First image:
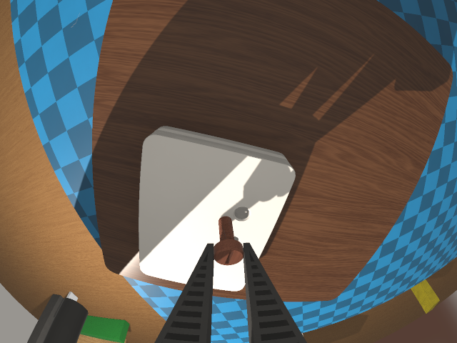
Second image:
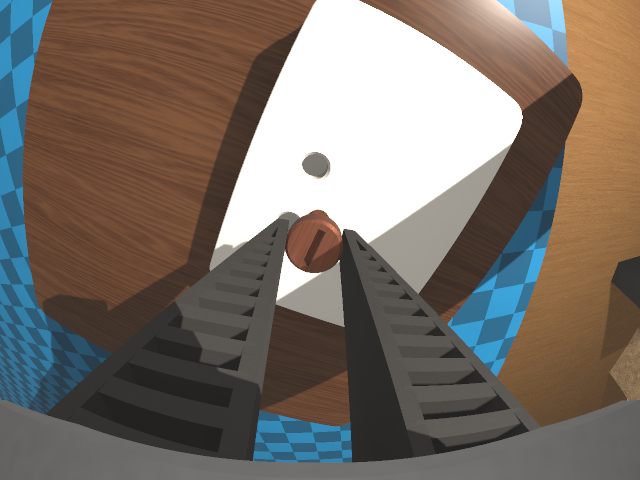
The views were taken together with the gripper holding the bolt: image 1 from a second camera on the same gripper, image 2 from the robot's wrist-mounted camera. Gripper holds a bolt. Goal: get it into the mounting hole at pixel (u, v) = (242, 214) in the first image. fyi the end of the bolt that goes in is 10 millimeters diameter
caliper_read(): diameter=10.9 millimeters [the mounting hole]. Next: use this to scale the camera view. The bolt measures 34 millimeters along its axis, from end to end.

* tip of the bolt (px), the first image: (225, 220)

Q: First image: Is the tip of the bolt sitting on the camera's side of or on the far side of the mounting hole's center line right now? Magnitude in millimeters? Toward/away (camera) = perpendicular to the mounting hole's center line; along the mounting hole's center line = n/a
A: 4 mm to the far side

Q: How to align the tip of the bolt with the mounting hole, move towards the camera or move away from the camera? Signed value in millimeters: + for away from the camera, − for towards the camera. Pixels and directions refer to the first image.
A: -4
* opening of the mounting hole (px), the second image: (288, 225)
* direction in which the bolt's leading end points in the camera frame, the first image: [-0.09, -0.52, 0.85]
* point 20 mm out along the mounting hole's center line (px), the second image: (283, 247)
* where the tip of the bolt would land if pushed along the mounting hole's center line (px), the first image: (225, 219)
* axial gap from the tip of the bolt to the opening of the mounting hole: 1 mm
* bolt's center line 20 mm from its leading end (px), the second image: (315, 234)
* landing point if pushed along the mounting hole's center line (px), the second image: (318, 219)

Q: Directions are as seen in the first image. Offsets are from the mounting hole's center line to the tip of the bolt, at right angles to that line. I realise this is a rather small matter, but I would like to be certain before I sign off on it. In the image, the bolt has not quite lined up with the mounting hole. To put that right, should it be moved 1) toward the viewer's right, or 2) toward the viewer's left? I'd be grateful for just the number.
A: 1

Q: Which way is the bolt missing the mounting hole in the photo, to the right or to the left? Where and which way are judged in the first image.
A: It's missing it to the left.

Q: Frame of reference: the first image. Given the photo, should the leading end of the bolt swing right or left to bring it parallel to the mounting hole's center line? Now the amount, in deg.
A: 4° right

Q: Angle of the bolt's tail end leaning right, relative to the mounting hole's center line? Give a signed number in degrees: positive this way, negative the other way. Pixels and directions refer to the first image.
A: 4
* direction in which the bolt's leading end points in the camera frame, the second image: [0.05, -0.32, 0.95]

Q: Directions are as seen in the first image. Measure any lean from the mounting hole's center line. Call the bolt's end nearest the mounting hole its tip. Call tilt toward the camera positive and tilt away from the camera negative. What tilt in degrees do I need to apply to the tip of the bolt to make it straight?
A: -7°

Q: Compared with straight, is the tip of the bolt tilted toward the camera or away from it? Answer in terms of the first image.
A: The tip is tilted 7° toward the camera.
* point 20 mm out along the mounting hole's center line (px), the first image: (244, 232)
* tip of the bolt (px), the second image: (318, 220)
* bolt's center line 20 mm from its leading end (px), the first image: (227, 241)
